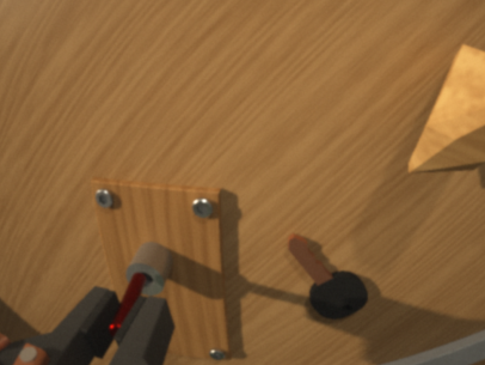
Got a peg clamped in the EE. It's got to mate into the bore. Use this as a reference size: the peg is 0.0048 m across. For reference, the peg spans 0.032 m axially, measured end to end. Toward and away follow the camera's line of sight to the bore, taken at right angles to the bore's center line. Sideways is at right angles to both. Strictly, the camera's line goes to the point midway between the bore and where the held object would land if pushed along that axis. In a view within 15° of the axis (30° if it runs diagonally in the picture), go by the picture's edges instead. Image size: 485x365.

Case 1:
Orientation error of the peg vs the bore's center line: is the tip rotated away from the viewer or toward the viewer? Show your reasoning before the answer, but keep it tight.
If it were straight, the peg would be seen about 45° from end-on
It's seen about 29° from end-on
Its rear end leans 45 - 29 = 16° toward the viewer, so its tip points away from the viewer
So: Away

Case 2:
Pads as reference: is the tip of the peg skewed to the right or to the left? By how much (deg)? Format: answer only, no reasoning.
Left, 17°

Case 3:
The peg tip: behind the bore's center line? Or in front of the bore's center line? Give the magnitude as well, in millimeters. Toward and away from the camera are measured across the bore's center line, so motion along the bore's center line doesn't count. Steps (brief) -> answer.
Tip at [139, 278], bore at [144, 279]
Gap along the axis ≈ 3.5 mm
Pushed straight in, it lands at [142, 272]
Its miss has a component of 5.6 px toward the viewer
Scale that way ≈ 2.08 px/mm
Offset = 5.6 / 2.08 = 2.7 mm
So: In front, 2.7 mm

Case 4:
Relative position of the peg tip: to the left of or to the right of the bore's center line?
Left

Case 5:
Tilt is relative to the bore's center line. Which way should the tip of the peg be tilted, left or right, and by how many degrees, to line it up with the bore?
Right, 2 degrees

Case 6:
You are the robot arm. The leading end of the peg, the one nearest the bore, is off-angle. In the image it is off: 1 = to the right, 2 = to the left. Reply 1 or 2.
2
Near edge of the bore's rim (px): [147, 273]
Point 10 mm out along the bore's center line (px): [135, 299]
